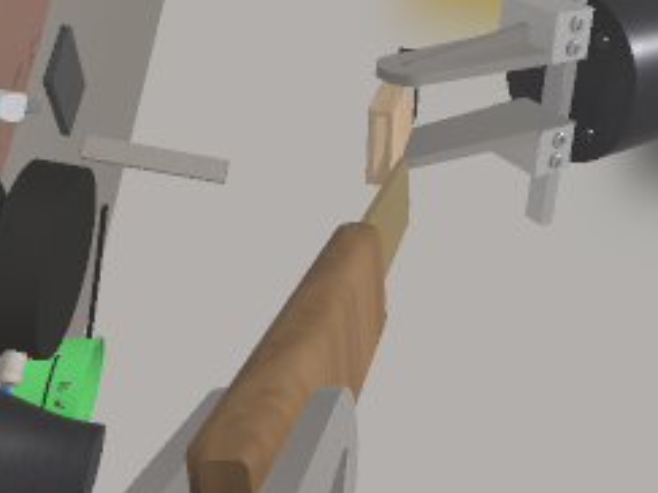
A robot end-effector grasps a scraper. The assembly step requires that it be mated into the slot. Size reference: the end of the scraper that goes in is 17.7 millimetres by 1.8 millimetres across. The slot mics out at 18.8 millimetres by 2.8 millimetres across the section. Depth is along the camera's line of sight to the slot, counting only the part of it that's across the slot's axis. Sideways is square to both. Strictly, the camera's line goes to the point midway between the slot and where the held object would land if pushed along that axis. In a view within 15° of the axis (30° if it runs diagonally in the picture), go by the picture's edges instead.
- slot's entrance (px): [379, 148]
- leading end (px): [407, 184]
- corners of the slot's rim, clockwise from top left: [376, 116], [386, 117], [383, 179], [373, 178]
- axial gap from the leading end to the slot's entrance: 3.0 mm
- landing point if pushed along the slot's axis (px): [408, 179]
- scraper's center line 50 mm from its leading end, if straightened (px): [372, 288]

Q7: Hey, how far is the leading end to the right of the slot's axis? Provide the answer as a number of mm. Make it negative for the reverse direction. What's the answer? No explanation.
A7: 10.3

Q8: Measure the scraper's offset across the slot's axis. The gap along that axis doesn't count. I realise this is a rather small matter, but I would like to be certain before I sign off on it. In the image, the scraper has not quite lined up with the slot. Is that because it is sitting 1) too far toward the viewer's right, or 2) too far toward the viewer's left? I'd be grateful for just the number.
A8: 1

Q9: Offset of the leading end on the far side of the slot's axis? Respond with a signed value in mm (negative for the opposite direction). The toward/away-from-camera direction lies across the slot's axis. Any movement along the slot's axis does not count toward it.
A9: 5.6

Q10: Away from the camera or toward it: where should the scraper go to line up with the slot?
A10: Toward it

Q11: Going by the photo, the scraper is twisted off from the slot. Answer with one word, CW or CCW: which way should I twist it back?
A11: CW

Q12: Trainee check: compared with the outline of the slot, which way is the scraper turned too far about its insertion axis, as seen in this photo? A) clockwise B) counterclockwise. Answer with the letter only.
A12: B

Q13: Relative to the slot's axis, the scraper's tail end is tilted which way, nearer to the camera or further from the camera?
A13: nearer

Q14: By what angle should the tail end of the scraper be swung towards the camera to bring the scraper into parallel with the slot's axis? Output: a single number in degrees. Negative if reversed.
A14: -12
